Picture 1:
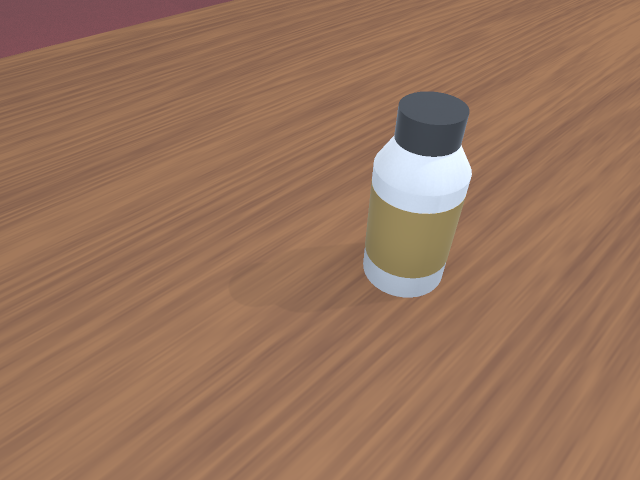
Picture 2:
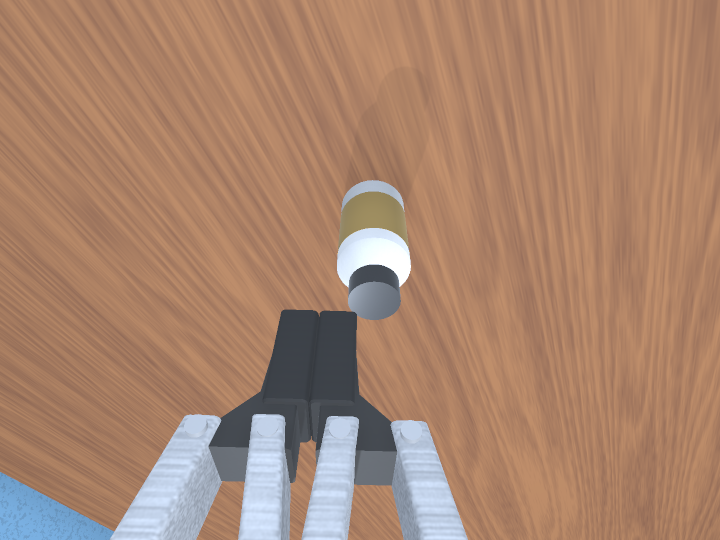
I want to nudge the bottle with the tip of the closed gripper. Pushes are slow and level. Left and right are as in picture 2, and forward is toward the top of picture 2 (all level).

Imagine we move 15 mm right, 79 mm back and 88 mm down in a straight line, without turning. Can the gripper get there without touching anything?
No.
